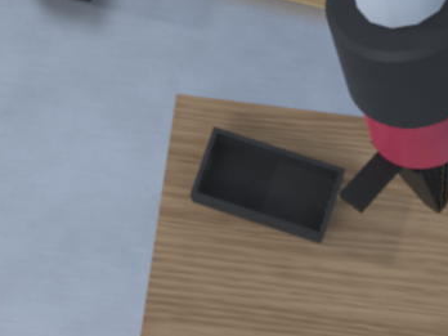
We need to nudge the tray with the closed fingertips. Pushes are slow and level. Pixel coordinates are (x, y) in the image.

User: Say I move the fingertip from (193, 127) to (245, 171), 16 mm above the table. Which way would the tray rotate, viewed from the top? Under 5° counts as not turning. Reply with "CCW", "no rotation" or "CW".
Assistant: no rotation
